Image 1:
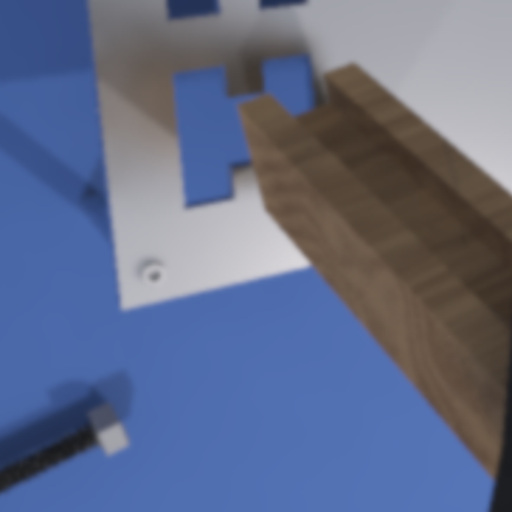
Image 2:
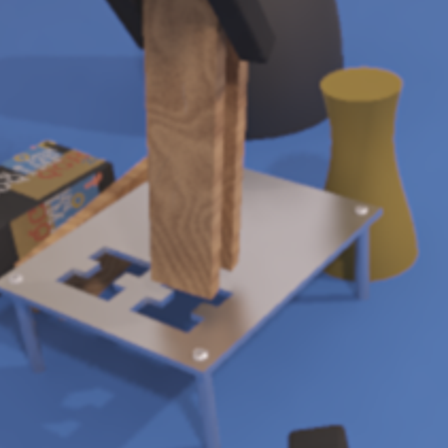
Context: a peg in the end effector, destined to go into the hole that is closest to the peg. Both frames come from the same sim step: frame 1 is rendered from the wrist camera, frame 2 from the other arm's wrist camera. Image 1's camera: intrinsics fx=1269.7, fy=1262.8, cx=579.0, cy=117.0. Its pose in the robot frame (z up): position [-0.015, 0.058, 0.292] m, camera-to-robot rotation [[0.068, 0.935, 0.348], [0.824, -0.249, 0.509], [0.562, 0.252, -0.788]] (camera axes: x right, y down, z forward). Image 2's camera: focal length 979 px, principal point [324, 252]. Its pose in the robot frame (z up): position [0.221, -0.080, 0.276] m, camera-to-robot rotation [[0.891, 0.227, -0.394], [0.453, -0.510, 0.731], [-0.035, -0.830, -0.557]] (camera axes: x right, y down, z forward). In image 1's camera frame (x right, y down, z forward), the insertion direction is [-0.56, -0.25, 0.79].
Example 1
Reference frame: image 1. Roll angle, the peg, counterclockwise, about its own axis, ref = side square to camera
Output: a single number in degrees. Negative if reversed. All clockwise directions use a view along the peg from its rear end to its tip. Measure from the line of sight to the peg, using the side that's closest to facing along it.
-27

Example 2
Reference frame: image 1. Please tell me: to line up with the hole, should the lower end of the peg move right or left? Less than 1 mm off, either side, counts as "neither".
Left

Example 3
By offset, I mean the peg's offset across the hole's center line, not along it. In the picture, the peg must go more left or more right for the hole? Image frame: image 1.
More left
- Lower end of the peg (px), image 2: [195, 273]
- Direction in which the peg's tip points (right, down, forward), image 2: [-0.09, 0.78, 0.62]
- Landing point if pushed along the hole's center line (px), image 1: [292, 124]
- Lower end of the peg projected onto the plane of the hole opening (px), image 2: [197, 289]
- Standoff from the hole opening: 6.5 mm
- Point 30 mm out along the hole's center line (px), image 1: [318, 181]

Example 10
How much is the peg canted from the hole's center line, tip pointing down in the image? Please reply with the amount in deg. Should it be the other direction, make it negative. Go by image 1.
-8

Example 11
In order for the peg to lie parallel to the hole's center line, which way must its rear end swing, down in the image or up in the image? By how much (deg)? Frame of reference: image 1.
Up, 8°
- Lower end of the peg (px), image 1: [307, 134]
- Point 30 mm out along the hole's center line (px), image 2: [170, 222]

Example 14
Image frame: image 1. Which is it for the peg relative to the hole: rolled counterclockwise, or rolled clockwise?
Counterclockwise

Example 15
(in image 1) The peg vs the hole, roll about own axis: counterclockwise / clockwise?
Counterclockwise
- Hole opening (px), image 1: [248, 130]
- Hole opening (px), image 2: [181, 301]

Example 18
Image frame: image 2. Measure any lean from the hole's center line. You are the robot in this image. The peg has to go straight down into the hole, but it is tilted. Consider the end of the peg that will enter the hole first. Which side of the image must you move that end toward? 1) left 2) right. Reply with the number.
2

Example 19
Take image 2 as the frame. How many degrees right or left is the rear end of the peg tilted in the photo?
6° right.
